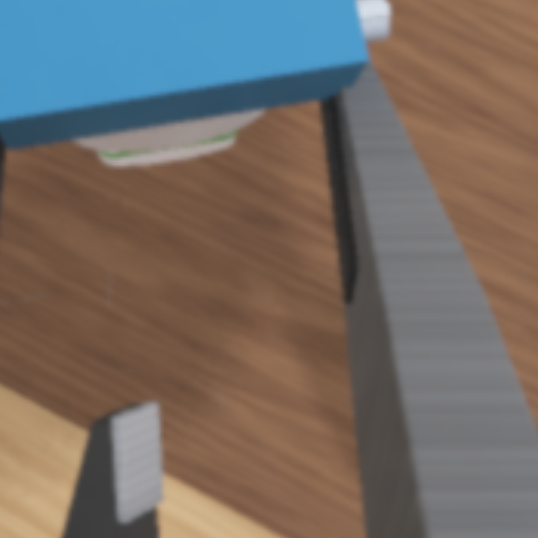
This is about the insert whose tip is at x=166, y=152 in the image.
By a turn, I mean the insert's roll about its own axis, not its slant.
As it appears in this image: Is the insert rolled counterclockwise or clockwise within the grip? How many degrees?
Counterclockwise, 9°

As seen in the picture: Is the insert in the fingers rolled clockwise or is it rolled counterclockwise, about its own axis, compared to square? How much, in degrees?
Counterclockwise, 9°

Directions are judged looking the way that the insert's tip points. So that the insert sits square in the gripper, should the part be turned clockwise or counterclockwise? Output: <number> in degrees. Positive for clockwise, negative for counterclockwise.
9

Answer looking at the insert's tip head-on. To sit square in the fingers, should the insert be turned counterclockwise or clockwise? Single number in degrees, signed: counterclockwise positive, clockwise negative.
9
